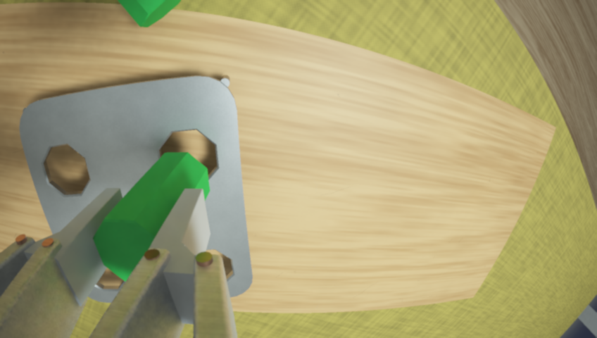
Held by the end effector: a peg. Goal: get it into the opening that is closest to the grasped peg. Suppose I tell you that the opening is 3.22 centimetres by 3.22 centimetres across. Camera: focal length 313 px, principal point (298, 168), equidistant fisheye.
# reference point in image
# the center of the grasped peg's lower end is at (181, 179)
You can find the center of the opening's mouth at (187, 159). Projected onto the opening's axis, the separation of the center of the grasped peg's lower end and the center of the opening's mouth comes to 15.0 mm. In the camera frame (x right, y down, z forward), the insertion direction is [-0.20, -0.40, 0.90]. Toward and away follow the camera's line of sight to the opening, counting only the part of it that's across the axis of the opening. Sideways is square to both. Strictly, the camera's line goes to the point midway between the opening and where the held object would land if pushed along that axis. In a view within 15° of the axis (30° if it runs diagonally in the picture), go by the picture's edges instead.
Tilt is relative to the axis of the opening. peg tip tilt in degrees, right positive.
10
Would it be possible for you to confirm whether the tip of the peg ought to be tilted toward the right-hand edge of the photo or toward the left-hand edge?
It ought to be tilted toward the left-hand edge.
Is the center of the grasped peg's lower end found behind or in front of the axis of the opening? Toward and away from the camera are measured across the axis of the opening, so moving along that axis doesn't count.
Behind
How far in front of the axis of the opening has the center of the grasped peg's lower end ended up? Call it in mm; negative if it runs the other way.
-6
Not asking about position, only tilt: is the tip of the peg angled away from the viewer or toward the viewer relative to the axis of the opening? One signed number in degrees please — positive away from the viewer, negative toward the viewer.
-5
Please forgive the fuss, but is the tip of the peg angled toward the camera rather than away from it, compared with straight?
Yes
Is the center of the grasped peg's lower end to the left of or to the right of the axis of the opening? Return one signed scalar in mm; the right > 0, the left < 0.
0
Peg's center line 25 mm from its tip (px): (164, 203)
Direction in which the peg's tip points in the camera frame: [-0.02, -0.41, 0.91]
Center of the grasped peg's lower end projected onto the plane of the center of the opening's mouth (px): (185, 167)
